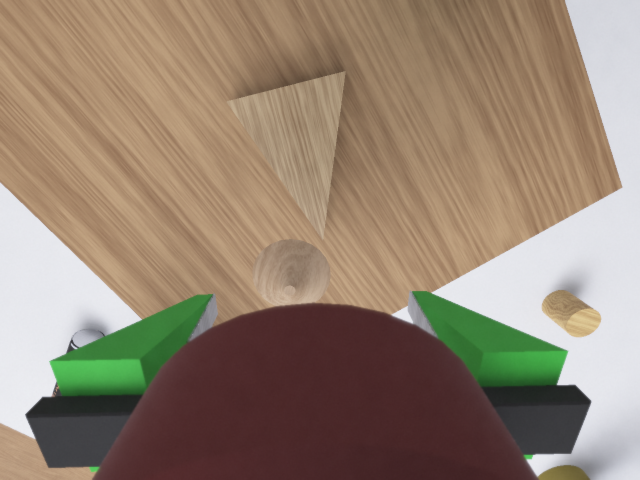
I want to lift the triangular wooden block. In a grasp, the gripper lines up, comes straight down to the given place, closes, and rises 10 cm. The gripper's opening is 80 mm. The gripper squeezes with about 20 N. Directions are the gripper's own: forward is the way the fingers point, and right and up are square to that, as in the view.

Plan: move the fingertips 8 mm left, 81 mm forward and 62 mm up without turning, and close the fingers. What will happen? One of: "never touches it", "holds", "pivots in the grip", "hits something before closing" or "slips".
holds
